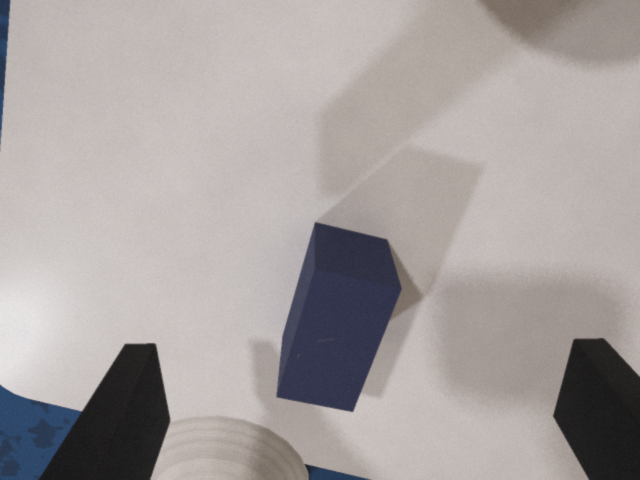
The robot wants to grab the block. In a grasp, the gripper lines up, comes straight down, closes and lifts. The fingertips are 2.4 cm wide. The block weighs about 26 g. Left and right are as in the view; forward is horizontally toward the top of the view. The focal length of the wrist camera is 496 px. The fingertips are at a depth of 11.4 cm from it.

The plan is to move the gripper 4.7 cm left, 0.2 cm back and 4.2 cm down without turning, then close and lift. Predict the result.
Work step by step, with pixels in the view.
Open fingertips: (47, 294) and (346, 291)
Their height above the table: 0.7 cm
Way in: a finger hits the block at (379, 298).
Answer: A finger hits the block on the way in.

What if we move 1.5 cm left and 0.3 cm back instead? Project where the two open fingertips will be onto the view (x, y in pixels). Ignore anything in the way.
(101, 393) and (497, 388)

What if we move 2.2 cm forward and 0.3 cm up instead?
(143, 310) and (589, 305)

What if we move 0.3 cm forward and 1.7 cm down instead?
(180, 329) and (536, 325)
